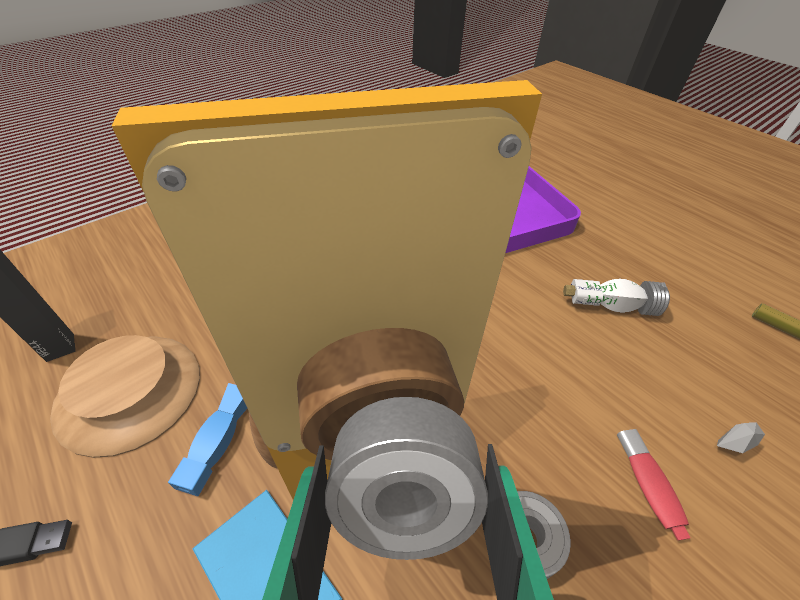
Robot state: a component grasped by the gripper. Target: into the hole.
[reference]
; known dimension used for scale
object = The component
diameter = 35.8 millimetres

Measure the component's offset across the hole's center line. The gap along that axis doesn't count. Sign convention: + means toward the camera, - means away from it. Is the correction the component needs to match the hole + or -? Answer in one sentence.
The correction is -.

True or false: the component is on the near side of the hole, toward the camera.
True

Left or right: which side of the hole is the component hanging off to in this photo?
right

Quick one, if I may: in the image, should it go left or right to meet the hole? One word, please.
left

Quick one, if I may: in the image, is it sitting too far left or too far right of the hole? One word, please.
right

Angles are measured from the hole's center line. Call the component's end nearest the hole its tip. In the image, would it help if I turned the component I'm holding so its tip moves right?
No

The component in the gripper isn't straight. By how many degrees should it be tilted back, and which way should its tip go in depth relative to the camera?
26°, tip toward the camera

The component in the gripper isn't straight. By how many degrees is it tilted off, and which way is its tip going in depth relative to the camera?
26°, tip away from the camera

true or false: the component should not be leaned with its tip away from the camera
true
